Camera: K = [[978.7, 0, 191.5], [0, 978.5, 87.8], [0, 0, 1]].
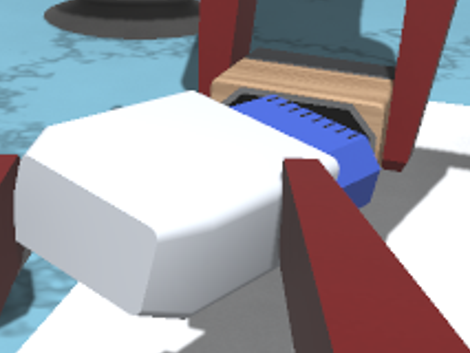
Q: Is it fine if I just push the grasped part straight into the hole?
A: Not yet. Swing the grasped part's tail end 19° right, pivoting on its tip. Twist it 10° counterclockwise, as seen from its tail end. Shift the grasped part 3.9 mm left. Then push it straight in.
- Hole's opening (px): (291, 132)
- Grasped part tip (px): (311, 142)
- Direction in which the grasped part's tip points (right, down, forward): [0.59, -0.15, 0.80]
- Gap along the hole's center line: 4.1 mm
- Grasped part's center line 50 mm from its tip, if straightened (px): (225, 266)
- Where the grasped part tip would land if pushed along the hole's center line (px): (316, 135)
